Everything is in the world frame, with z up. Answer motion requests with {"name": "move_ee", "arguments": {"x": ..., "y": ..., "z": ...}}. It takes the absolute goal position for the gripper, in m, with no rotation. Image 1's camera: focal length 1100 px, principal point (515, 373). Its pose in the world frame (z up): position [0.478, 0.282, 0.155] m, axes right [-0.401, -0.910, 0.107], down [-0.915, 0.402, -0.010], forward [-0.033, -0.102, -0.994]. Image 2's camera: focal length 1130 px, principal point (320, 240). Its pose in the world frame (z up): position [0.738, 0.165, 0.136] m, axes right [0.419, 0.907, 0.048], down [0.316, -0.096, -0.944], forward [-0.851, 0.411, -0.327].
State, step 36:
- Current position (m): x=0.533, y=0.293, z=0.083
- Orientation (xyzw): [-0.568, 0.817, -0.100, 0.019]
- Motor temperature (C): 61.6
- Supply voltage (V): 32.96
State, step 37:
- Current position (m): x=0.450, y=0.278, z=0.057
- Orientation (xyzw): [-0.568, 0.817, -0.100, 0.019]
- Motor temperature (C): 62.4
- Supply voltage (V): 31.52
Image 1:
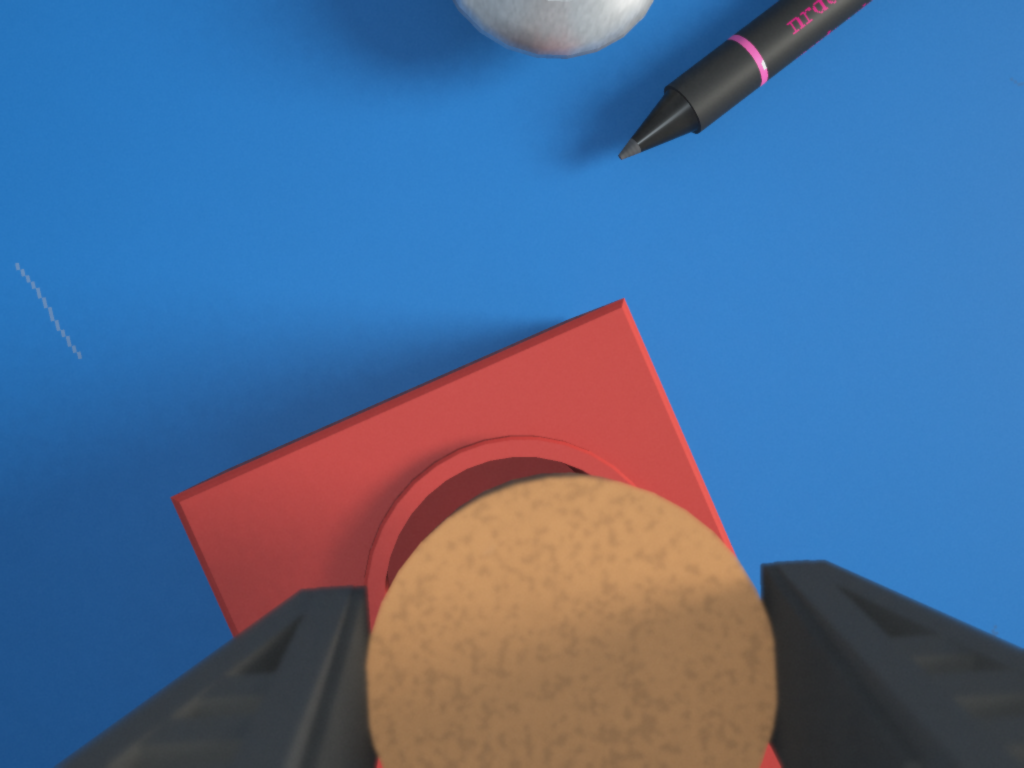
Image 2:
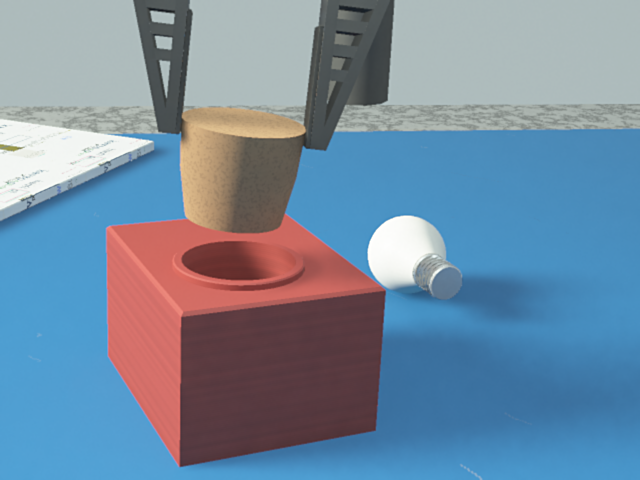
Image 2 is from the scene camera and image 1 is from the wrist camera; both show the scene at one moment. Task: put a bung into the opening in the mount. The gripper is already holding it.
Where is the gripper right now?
x=0.450, y=0.278, z=0.057
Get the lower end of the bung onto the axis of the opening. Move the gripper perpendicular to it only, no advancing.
{"name": "move_ee", "arguments": {"x": 0.450, "y": 0.280, "z": 0.057}}
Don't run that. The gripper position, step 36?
x=0.533, y=0.293, z=0.083
